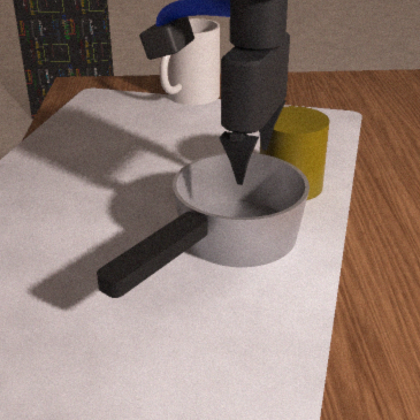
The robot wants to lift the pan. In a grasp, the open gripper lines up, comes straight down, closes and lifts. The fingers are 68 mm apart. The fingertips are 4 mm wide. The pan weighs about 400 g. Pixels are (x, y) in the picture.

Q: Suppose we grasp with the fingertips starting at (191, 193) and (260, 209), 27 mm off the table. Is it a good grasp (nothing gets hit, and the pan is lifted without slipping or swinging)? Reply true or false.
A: false
